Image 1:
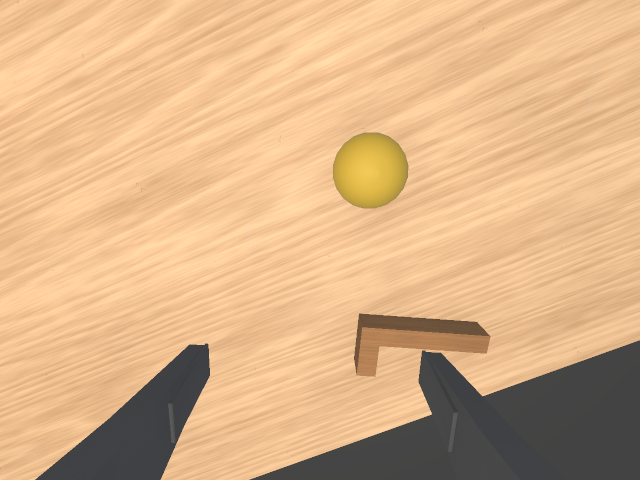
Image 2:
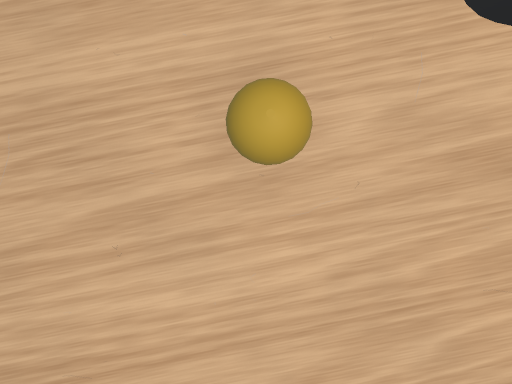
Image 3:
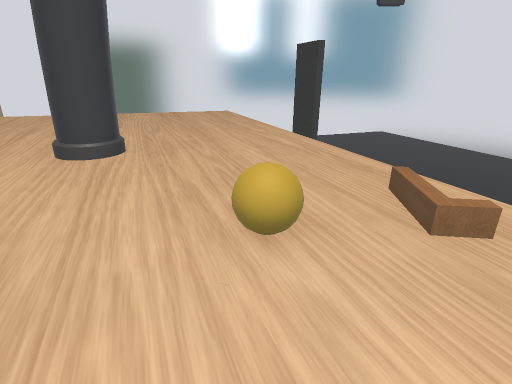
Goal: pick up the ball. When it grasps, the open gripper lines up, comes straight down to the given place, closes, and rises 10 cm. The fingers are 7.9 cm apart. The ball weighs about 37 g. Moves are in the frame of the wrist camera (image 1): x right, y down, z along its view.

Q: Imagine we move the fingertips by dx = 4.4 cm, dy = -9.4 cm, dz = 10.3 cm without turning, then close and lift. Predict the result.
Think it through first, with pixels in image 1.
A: Open fingertips: (323, 167) and (440, 171)
Their height above the table: 1.8 cm
Way in: clear.
The fingers overlap it by 3.2 cm from their tips.
Width at the pads: 4.8 cm
Once gripped, the pads press on it head-on.
Weight: about 37 g
Center of mass: (369, 171), 0.2 cm horizontally from the middle of where it's gripped
The pads can hold that.
Answer: It's held firmly, and lifts cleanly.

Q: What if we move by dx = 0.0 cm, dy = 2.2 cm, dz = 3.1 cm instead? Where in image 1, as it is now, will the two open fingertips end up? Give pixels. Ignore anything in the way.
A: (231, 383) and (400, 389)

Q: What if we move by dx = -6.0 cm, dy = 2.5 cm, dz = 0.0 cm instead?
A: (48, 426) and (259, 432)

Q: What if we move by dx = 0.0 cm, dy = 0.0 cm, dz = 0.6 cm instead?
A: (214, 353) and (415, 360)

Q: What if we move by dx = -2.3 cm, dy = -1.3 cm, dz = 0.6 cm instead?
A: (156, 319) and (356, 326)
